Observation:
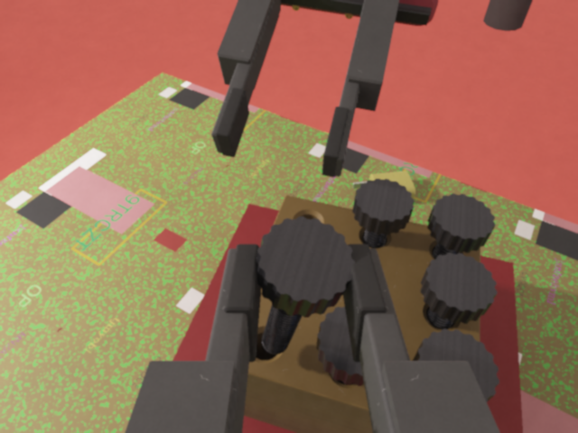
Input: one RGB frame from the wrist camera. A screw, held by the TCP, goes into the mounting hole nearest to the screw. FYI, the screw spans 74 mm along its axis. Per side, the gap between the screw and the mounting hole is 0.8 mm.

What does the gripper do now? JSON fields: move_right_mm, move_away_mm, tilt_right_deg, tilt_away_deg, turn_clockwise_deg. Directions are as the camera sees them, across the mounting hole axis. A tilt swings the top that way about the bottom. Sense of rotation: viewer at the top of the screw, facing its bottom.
{"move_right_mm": -4.5, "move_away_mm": 2.3, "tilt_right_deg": -8, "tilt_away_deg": 6, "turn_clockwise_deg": 0}
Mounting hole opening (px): [265, 344]
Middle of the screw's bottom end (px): [275, 341]
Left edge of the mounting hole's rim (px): [250, 345]
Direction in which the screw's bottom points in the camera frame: [-0.15, 0.57, 0.81]
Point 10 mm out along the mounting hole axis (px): [264, 334]
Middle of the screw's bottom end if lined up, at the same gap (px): [264, 337]
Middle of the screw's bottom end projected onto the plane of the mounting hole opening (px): [275, 348]
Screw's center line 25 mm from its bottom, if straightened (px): [273, 313]
